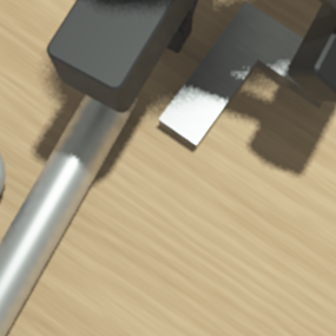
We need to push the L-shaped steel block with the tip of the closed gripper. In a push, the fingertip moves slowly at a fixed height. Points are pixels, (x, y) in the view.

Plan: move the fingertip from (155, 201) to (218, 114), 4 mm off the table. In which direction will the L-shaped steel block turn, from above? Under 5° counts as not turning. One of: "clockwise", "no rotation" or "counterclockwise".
no rotation
